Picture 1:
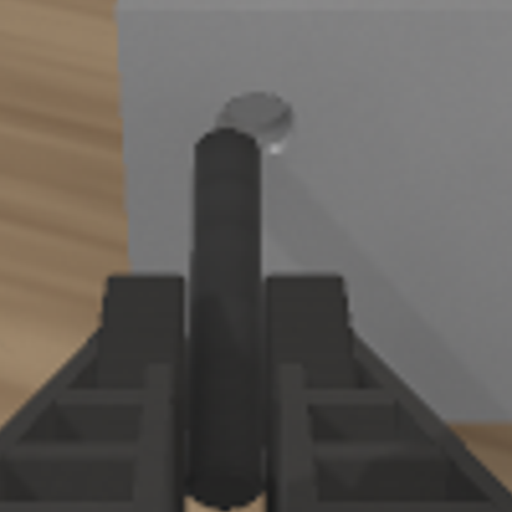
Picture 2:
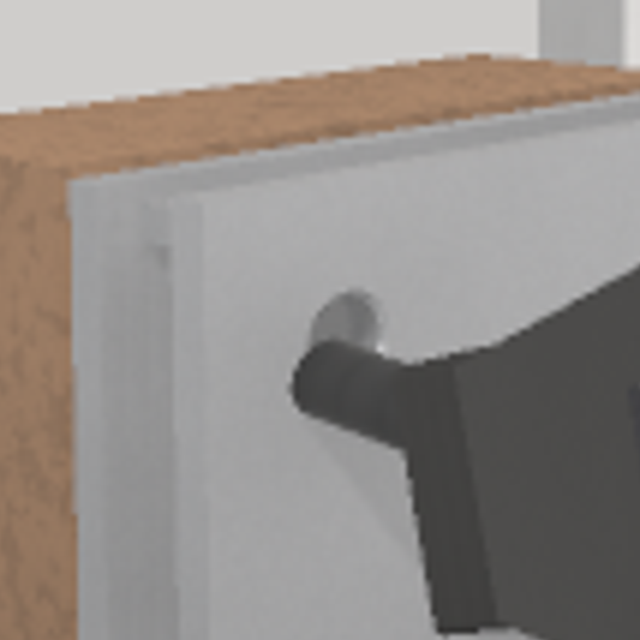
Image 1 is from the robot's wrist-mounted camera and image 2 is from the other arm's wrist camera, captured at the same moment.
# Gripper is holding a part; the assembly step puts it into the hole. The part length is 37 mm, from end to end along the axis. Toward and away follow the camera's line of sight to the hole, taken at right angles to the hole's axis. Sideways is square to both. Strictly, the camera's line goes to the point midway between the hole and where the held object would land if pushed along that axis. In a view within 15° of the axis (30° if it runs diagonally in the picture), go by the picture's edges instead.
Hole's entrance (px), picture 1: (256, 125)
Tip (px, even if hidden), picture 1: (227, 148)
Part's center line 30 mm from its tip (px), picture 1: (225, 414)
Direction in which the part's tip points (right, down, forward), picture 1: [0.01, -0.69, 0.72]
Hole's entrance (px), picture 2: (348, 338)
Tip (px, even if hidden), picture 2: (321, 376)
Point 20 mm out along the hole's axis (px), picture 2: (510, 373)
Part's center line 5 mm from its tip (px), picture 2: (359, 390)
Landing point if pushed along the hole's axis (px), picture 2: (319, 375)
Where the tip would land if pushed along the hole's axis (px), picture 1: (227, 145)

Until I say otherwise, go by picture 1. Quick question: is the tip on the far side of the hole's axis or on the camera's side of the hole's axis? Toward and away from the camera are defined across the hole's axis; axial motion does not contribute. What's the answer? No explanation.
Far side

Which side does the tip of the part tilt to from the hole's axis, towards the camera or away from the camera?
Towards

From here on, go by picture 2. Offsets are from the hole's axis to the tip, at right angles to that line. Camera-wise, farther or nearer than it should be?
Nearer

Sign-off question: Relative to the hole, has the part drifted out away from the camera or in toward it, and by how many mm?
In toward the camera, 1.6 mm
